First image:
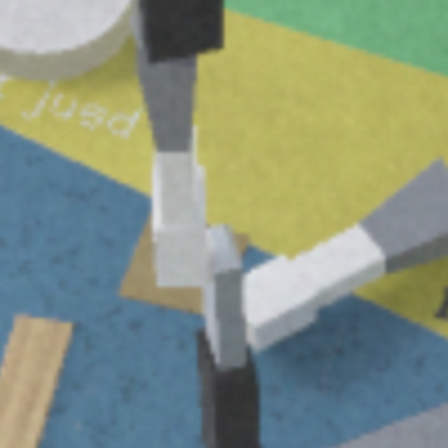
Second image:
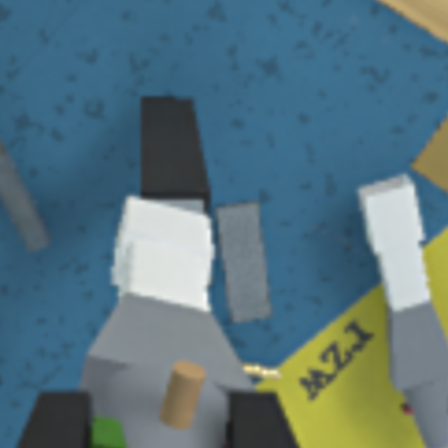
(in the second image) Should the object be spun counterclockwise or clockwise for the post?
Counterclockwise
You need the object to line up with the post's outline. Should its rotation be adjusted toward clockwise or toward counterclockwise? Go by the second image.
It should be adjusted toward counterclockwise.
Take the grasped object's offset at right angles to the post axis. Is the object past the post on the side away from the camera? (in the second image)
No
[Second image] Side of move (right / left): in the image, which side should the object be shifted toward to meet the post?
Right
